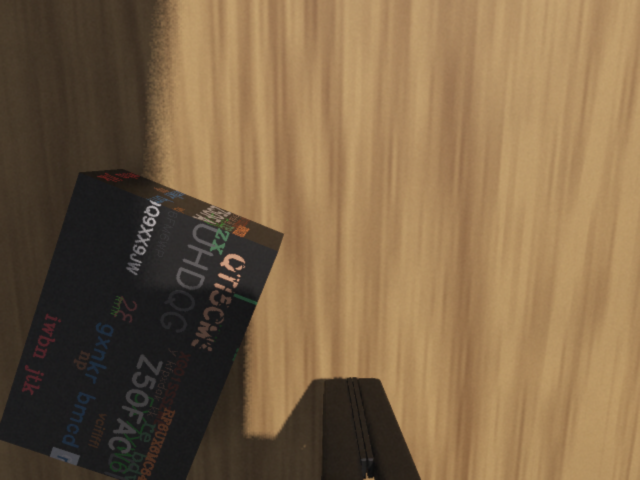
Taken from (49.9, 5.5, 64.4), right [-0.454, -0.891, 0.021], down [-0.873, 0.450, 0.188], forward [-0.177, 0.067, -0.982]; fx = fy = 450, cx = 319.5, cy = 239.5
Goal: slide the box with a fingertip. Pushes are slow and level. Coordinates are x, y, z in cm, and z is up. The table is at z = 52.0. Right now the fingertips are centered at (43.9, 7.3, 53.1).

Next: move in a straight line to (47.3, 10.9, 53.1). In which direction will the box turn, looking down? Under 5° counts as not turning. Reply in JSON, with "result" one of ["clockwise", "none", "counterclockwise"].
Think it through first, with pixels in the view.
The push goes from (351, 384) to (174, 336).
In the view, it goes mostly left.
The center of mass is at (149, 329).
The push's line passes through the center of mass.
Pushing left, through the center of mass, slides it with almost no turn.
Answer: {"result": "none"}

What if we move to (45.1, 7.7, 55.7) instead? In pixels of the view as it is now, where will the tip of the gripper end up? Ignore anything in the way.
(323, 407)

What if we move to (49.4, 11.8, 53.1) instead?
(101, 284)
